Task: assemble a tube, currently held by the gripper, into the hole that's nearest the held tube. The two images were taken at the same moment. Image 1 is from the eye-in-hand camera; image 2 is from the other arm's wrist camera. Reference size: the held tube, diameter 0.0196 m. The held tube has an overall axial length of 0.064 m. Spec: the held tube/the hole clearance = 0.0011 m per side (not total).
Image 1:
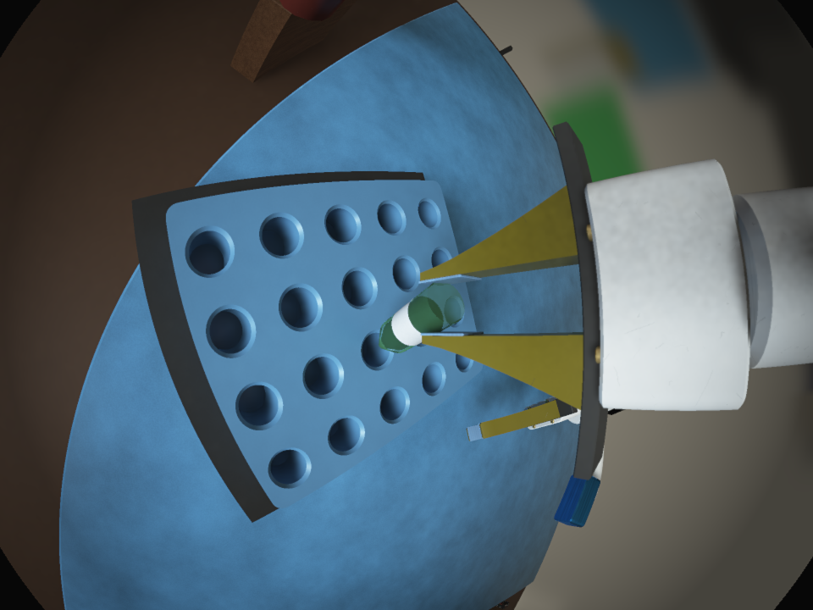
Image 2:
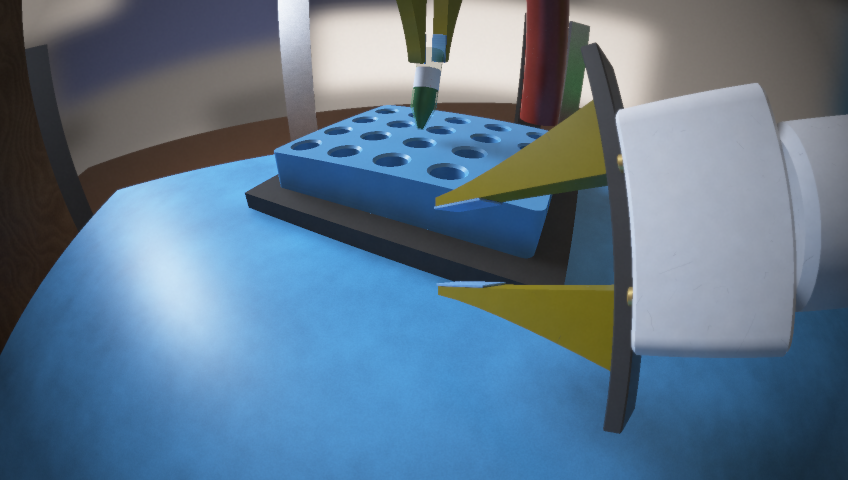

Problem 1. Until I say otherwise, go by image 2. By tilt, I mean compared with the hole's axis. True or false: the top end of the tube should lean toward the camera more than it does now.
True
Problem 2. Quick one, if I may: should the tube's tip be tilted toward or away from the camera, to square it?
Away
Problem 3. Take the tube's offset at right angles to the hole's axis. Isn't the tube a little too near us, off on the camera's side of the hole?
No
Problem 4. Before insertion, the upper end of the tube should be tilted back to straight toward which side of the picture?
Left
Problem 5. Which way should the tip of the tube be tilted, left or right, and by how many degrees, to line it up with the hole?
Right, 7 degrees
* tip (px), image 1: (382, 344)
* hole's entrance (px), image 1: (378, 350)
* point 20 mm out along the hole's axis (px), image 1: (399, 352)
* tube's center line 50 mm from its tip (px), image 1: (428, 313)
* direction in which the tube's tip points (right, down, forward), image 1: [-0.49, 0.40, 0.77]
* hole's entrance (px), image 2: (419, 142)
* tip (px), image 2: (420, 129)
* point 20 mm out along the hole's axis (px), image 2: (419, 117)
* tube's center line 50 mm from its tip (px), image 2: (428, 67)
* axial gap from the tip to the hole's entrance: 8.9 mm
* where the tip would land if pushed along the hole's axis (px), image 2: (420, 140)
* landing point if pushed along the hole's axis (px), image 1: (373, 344)
